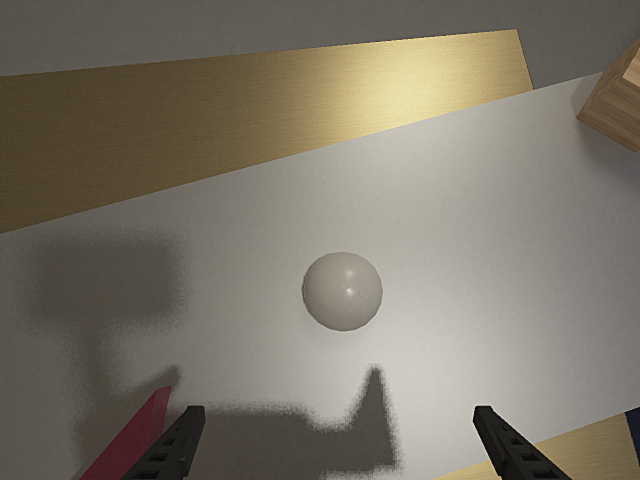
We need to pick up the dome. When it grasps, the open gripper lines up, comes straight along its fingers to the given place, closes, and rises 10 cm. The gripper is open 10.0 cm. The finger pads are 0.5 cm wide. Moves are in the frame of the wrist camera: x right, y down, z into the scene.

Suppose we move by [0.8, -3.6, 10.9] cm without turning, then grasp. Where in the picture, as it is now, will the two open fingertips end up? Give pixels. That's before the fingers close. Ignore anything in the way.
[265, 283] and [422, 284]

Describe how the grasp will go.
It's held firmly, and lifts cleanly.
